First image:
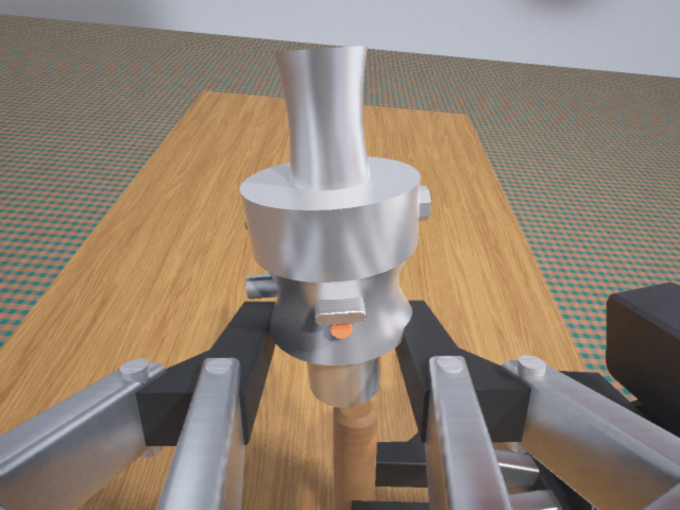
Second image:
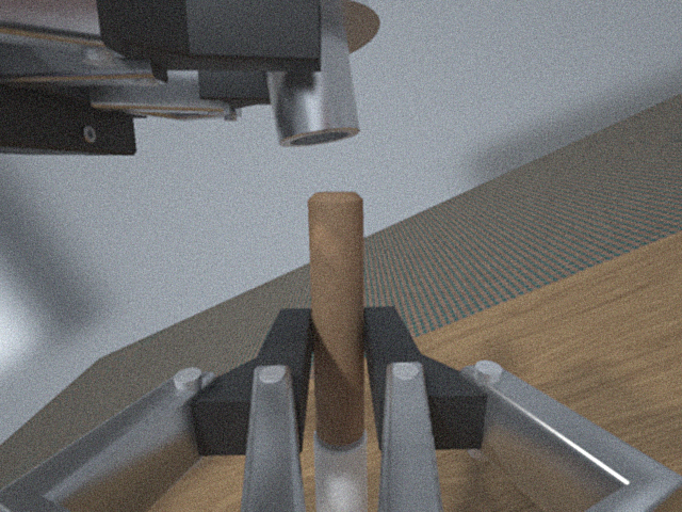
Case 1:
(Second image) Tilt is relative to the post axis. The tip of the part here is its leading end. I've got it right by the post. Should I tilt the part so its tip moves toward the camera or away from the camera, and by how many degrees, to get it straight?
Tip away from the camera, 4°
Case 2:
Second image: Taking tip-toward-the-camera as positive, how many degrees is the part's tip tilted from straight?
4 degrees
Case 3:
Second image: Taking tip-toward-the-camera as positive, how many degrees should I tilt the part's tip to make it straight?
-4 degrees
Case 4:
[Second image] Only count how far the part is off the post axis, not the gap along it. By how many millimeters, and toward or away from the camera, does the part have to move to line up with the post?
4 mm toward the camera.
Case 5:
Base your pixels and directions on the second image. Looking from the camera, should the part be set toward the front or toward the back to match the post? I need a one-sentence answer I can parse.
It should be set toward the front.
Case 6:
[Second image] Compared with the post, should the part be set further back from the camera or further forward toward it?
Further forward
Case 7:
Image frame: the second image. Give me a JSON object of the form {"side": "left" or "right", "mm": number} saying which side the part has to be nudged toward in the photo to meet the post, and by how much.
{"side": "right", "mm": 4}
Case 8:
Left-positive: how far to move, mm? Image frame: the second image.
-4 mm
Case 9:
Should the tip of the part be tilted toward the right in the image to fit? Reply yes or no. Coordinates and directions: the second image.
no
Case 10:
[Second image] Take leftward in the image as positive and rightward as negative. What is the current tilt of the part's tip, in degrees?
-8°
